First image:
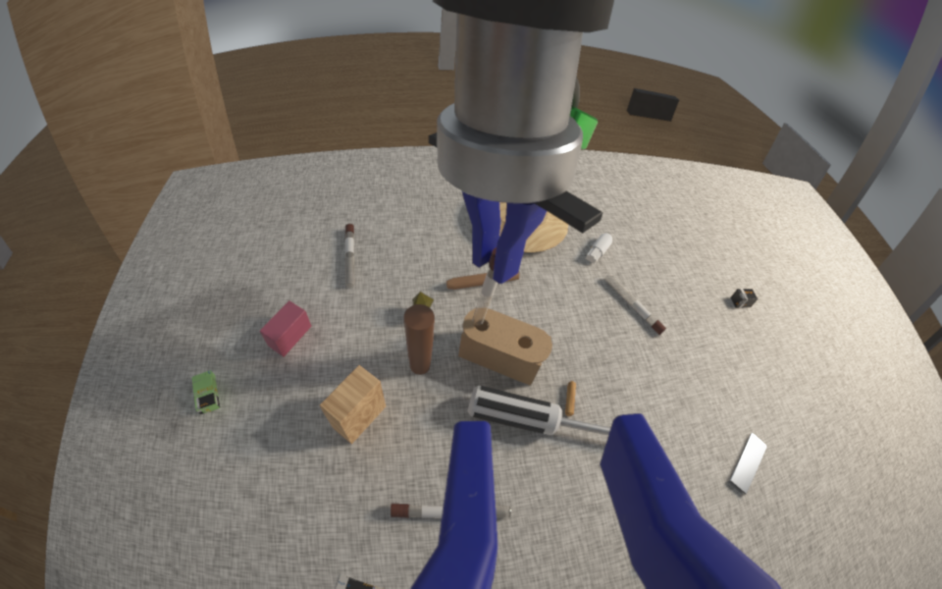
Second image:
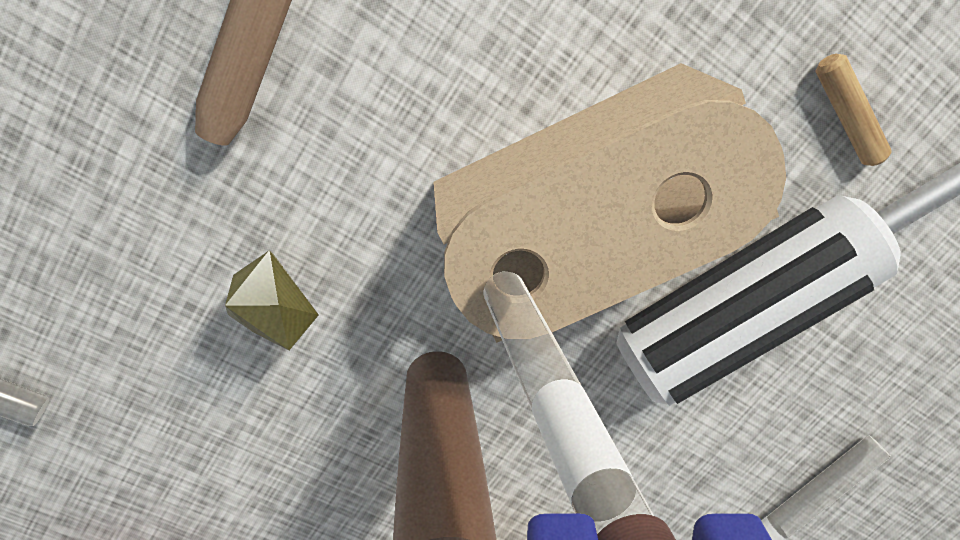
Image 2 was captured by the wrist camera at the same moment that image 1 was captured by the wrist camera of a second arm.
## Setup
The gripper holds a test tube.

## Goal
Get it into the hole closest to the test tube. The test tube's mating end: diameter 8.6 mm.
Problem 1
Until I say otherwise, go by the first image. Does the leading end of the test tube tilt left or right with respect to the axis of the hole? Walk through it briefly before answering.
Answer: Leading end at (477, 321)
50 mm back along its center line: (490, 283)
If it were straight, that would be at (485, 278)
The difference has a component of 5.7 px right
At about 1.49 px/mm, that's 5.7 / 1.49 = 3.8 mm
Its back end leans asin(3.8 / 50) = 4° that way, so its leading end points left
Answer: Left
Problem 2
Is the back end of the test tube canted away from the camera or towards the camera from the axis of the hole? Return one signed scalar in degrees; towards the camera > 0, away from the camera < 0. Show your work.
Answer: Leading end at (477, 321)
50 mm back along its center line: (490, 283)
If it were straight, that would be at (485, 278)
The difference has a component of 3.6 px towards the camera
At about 1.12 px/mm, that's 3.6 / 1.12 = 3.2 mm
Its back end leans asin(3.2 / 50) = 4° that way, so its leading end points away from the camera
Answer: +4
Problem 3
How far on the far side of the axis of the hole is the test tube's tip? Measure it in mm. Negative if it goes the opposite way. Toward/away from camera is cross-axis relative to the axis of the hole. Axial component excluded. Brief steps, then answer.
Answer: The first image: leading end at (477, 321), hole at (481, 324)
The second image: leading end at (503, 288), hole at (519, 276)
Let g be the gap along the axis, d the offset away from the first image's camera, and s the offset to the right in the first image
s ≈ -3.8 mm
In the first image it looks 2.2 mm out along the axis: 0.57 g + 0.82 d + 0.01 s = 2.2
In the second image it looks 1.4 mm out along the axis: 0.44 g - 0.84 d - 0.31 s = 1.4
Solving: g = 2.5 mm, d = 1.0 mm
Answer: +1.0
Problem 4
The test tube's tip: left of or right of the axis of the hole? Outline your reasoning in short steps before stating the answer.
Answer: Leading end at (477, 321), hole at (481, 324)
Gap along the axis ≈ 2.4 mm
Pushed straight in, it lands at (477, 322)
Its miss has a component of 4.9 px left
Scale that way ≈ 1.29 px/mm
Offset = 4.9 / 1.29 = 3.8 mm
Answer: Left
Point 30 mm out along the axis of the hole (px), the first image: (486, 301)
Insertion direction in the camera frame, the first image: [-0.09, 0.63, 0.77]
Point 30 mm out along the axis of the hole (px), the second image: (542, 351)
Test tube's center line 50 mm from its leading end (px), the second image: (578, 442)
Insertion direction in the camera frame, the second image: [-0.08, -0.42, 0.91]
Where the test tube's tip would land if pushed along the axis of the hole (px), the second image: (501, 283)
